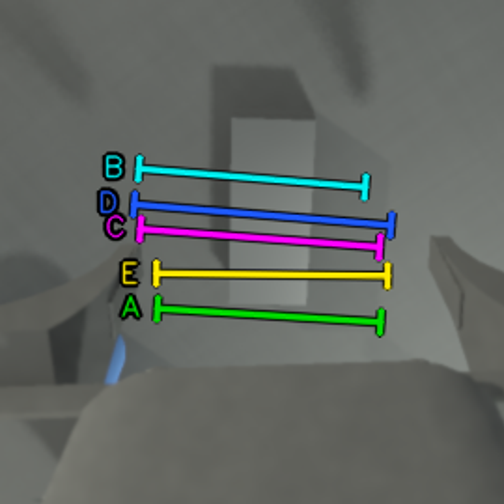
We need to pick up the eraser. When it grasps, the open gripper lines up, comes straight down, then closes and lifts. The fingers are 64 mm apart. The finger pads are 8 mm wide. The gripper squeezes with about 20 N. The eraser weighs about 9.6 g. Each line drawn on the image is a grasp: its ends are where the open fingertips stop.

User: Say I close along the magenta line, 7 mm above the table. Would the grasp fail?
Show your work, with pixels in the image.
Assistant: Open fingertips: [140, 229] and [379, 247]
Way in: clear.
The fingers overlap it by 4 mm from their tips.
Width at the pads: 20 mm
Once gripped, the pads press on it head-on.
Weight: about 9.6 g
Center of mass: [271, 206], 9 mm horizontally from the middle of where it's gripped
The pads can hold that.
Answer: No.
